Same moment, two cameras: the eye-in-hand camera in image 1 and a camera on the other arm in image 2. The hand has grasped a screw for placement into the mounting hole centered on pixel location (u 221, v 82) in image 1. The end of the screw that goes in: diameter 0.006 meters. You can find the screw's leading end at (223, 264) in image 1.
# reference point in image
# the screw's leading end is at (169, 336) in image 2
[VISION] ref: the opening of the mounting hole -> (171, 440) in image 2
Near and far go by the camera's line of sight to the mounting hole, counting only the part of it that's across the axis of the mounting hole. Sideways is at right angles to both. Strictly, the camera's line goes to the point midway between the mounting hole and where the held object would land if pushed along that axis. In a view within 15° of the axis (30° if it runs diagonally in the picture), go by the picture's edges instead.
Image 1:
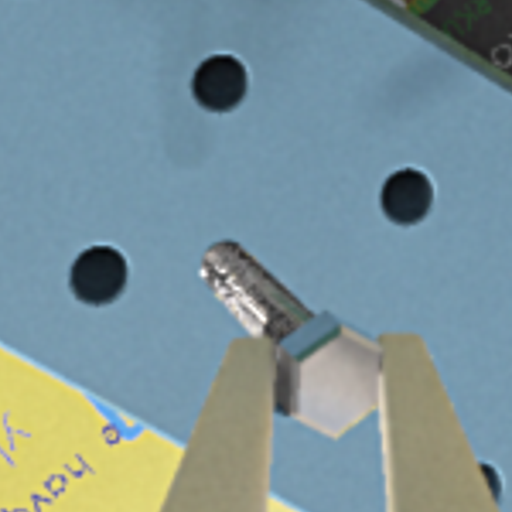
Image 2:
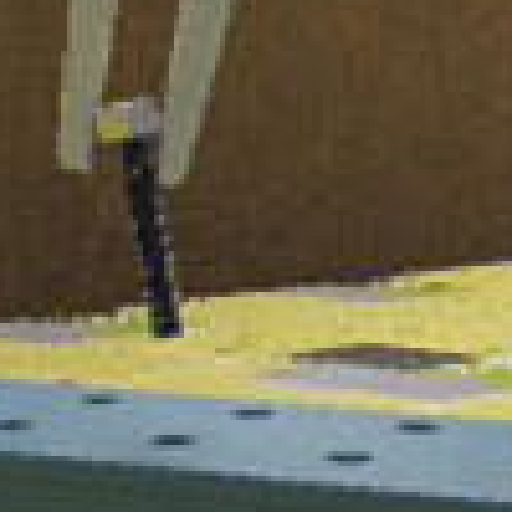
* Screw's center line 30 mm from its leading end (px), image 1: (313, 356)
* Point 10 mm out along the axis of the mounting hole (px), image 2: (171, 375)
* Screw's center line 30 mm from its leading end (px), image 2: (133, 149)
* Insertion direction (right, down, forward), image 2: [0.00, 0.98, 0.21]
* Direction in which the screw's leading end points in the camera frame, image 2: [0.18, 0.95, 0.24]
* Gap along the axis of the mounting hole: 13.5 mm
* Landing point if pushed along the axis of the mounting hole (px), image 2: (170, 419)
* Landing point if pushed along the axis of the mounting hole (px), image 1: (211, 228)
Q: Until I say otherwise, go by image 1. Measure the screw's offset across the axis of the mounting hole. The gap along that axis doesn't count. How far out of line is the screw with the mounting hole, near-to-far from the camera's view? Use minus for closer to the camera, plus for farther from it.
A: +16.6 mm
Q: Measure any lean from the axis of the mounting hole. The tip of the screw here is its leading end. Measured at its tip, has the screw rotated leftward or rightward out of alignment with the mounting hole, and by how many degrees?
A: Leftward, 10°
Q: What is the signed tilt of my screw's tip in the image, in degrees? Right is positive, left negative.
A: -10°
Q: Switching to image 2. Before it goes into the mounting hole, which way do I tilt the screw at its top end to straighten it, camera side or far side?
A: Far side
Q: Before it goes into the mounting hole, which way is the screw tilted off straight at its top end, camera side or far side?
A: Camera side
